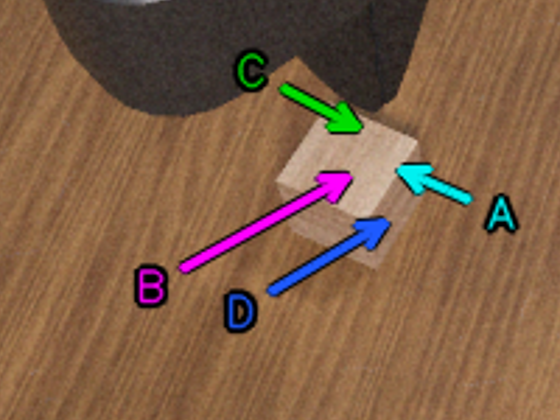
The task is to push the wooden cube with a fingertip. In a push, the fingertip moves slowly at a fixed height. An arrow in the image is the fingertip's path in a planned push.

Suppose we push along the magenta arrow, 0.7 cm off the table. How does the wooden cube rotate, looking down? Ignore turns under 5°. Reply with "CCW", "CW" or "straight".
CW
